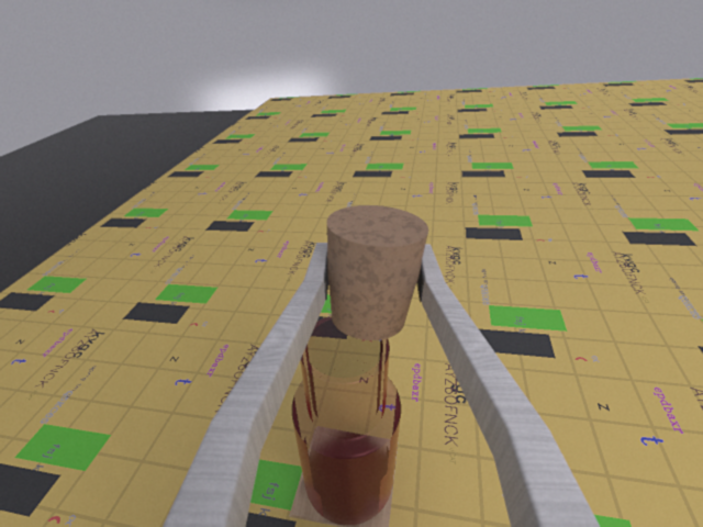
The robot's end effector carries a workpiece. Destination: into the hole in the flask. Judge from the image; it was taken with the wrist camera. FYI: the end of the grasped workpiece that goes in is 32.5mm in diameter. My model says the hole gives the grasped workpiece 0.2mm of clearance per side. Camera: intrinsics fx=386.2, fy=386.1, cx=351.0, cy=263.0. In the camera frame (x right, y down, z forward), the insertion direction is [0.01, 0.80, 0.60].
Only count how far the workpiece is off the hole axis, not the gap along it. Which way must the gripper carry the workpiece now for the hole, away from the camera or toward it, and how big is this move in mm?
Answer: Away from the camera, 2 mm.
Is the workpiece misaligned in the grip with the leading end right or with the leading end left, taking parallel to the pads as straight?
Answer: Left
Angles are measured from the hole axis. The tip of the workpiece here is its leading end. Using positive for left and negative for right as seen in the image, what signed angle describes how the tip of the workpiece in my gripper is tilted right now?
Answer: 4.1°
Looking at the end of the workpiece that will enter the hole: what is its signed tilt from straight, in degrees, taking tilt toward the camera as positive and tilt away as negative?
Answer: 7.8°
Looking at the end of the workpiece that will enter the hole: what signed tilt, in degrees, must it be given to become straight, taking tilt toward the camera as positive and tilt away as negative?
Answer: -7.8°
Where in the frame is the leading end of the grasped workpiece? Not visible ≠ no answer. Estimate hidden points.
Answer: (368, 316)
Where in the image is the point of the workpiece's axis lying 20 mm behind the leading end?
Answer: (372, 271)
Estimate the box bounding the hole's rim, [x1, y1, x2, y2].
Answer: [305, 317, 383, 377]
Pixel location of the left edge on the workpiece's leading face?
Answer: (331, 314)
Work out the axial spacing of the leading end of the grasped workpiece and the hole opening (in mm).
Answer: 19
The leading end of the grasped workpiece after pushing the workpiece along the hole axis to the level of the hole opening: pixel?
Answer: (367, 349)
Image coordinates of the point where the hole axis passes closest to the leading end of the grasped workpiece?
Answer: (343, 312)
